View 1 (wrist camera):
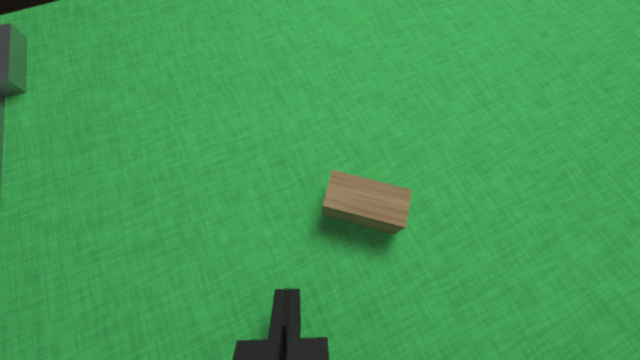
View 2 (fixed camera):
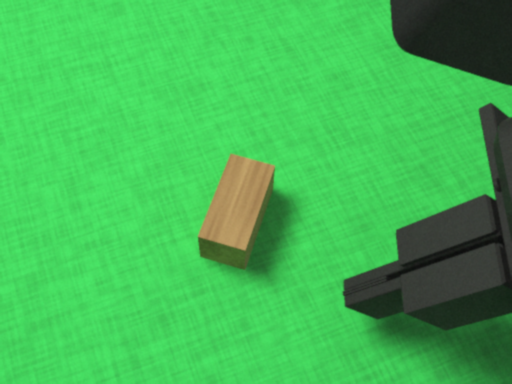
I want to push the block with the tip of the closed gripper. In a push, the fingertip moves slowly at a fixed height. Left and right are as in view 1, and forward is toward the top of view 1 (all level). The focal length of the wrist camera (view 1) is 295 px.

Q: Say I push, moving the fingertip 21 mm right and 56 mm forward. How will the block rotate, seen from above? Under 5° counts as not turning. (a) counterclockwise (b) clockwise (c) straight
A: b

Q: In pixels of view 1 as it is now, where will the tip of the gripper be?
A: [328, 195]

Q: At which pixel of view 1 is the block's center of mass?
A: [364, 202]
